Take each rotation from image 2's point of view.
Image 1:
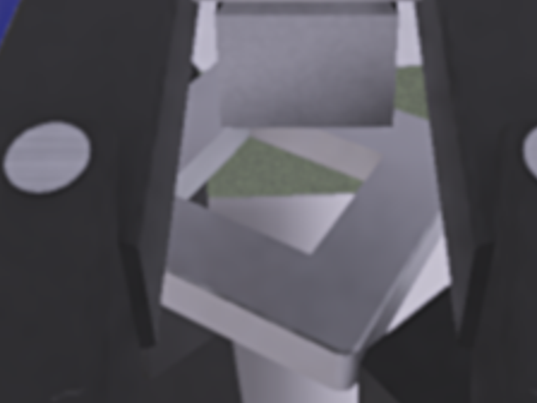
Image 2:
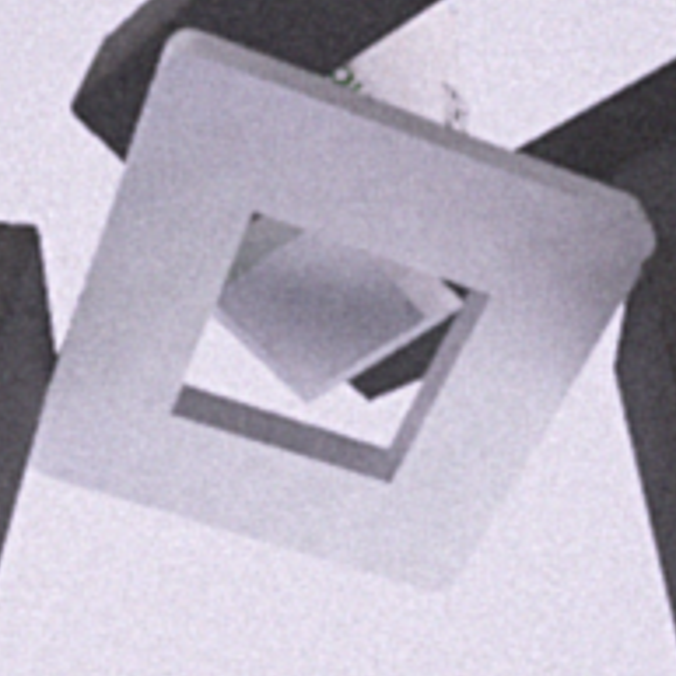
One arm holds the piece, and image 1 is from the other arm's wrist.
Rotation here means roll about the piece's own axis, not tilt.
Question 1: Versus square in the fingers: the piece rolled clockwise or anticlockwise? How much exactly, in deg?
21° clockwise
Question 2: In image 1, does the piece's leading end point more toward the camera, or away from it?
toward
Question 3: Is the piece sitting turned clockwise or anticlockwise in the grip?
clockwise
